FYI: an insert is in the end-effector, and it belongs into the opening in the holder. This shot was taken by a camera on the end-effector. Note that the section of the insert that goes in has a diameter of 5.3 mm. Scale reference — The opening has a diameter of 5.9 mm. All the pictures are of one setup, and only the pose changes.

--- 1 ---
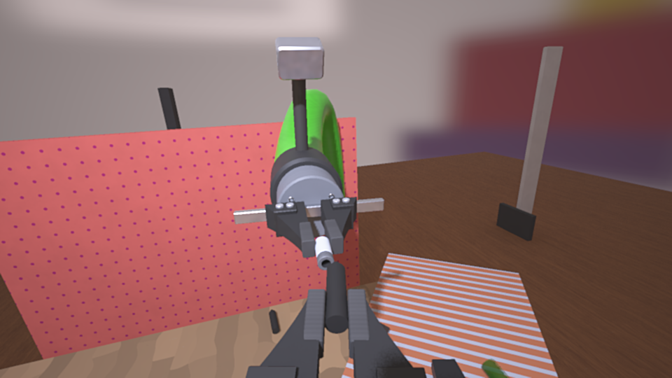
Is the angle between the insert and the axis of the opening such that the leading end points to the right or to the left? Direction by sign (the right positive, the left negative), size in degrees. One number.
+8

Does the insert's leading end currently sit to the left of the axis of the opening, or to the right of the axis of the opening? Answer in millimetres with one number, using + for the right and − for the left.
+5.5

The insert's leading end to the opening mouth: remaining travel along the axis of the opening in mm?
2.0 mm

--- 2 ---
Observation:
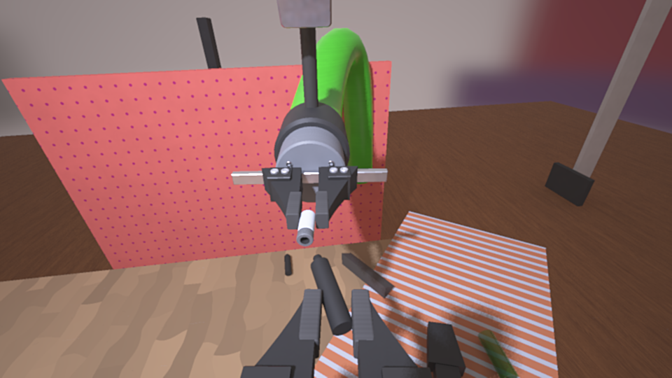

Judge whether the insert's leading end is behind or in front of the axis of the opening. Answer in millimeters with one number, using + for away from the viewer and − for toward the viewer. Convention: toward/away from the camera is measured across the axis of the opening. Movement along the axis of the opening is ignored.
+3.9

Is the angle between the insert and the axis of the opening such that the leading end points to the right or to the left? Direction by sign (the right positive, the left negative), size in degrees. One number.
-20

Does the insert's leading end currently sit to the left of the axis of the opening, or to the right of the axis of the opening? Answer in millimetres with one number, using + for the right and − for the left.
+8.2

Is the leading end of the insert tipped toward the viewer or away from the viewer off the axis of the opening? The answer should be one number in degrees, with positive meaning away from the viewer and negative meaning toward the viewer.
-1

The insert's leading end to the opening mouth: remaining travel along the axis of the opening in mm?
8.4 mm

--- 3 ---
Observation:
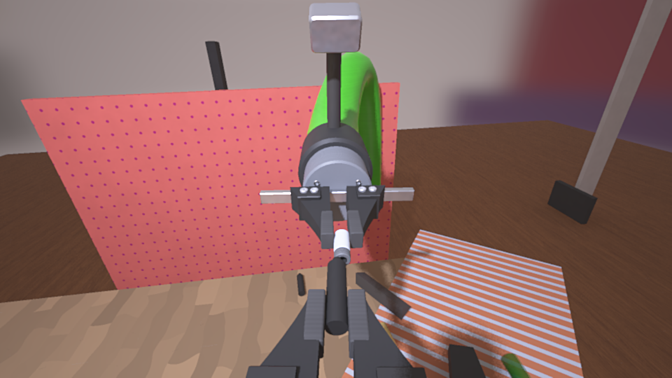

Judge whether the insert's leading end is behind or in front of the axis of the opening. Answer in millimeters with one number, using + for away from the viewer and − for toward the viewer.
-0.9

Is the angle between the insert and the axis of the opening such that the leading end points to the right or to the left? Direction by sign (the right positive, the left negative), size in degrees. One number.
0

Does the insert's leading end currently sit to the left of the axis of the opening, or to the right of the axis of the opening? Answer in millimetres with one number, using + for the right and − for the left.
-3.2

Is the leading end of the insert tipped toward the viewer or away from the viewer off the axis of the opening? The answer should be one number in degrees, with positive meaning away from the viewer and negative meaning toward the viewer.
0

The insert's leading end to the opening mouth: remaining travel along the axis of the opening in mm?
0.1 mm

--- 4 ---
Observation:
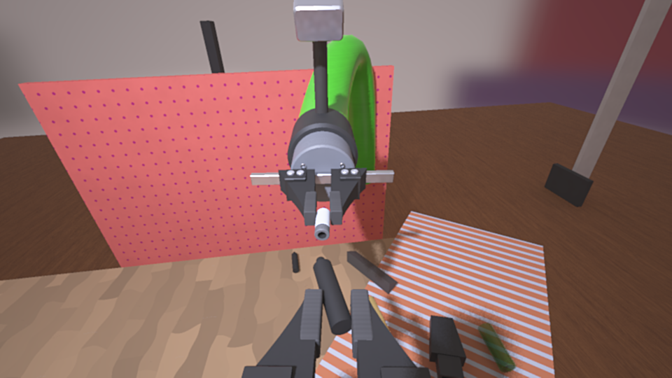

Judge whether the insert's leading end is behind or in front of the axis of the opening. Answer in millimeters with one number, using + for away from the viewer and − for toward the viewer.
-2.5

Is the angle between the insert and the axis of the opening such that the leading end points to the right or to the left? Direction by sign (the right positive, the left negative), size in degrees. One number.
-16

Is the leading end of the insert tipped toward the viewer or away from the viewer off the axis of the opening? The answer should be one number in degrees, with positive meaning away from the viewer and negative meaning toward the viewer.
+3

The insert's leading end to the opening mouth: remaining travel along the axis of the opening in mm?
23.9 mm

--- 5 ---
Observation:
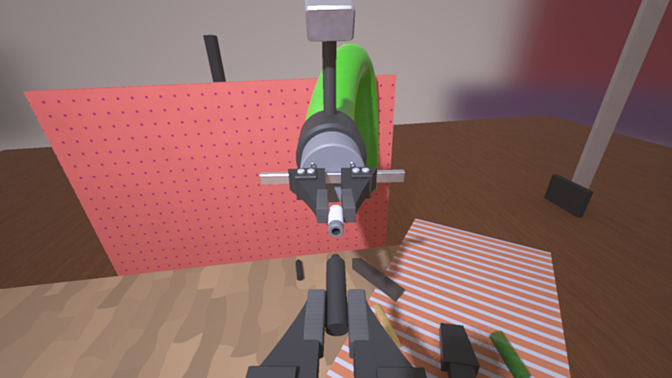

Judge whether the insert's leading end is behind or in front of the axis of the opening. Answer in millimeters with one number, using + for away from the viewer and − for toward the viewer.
+2.5

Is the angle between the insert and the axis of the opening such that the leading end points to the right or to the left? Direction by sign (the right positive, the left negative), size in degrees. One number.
-1

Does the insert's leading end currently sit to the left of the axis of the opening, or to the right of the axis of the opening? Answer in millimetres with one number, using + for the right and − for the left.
-0.2

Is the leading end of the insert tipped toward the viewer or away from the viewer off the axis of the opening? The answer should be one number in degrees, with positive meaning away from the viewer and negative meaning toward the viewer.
-4

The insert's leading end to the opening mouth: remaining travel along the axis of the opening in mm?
20.1 mm

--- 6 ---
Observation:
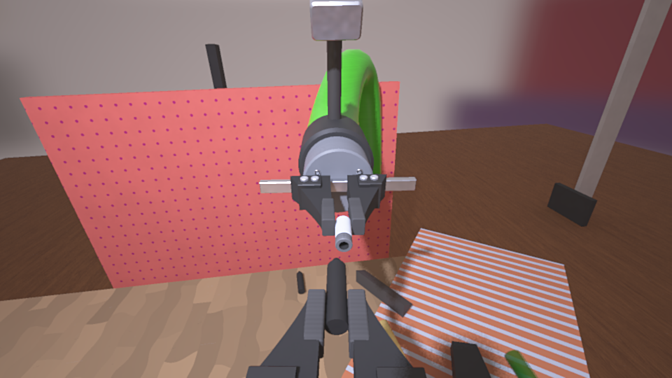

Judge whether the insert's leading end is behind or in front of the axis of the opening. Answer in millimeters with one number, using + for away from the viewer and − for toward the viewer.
+10.5

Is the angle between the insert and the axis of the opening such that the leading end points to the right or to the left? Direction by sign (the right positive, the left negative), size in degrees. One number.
0

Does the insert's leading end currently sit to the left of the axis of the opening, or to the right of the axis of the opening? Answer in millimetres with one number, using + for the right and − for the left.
-4.4

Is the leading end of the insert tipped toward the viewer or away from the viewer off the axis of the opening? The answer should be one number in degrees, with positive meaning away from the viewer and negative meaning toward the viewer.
+1

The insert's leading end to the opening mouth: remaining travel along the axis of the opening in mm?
0.8 mm

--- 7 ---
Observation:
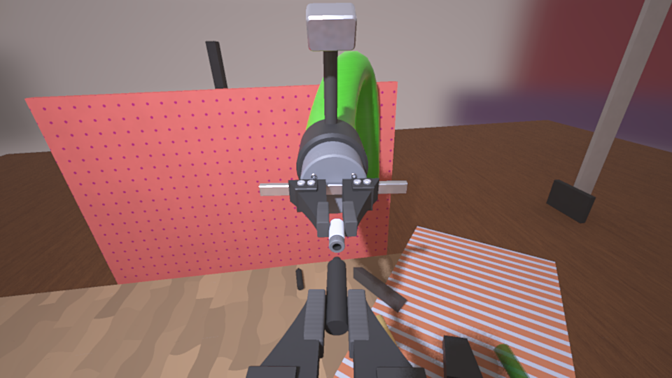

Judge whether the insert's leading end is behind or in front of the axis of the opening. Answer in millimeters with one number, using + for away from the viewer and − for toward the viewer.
0.0

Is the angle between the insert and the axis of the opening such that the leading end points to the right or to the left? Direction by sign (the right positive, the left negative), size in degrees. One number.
0

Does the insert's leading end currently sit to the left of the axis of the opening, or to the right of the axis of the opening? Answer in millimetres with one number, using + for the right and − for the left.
0.0

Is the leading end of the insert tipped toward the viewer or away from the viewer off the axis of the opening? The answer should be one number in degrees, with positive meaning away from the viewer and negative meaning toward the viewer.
0

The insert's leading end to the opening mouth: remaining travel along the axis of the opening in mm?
11.0 mm

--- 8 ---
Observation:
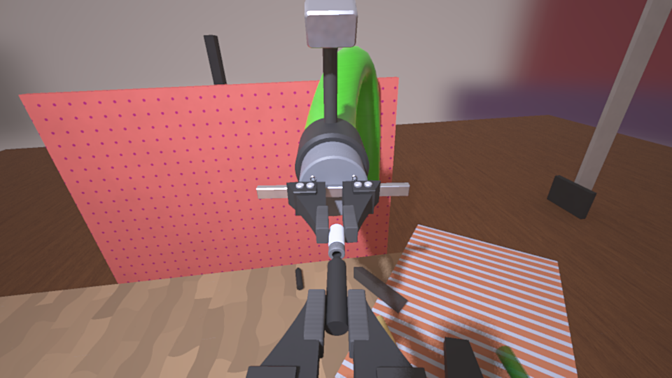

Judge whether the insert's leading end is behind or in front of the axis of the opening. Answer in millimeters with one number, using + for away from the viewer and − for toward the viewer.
-0.2

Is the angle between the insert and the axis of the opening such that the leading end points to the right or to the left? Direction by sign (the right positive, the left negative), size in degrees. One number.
0

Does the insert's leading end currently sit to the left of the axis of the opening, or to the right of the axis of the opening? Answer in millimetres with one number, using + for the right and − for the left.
+0.1

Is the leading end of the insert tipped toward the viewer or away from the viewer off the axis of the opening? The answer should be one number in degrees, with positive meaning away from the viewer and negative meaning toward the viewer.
0

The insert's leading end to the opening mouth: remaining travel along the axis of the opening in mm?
3.7 mm
